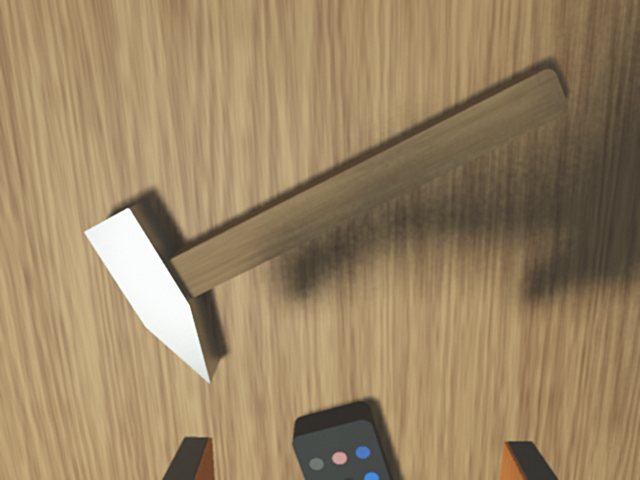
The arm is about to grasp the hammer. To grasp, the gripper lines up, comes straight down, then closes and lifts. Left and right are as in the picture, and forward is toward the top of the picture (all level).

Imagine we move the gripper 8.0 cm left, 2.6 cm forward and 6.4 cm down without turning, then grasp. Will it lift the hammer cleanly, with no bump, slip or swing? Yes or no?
No
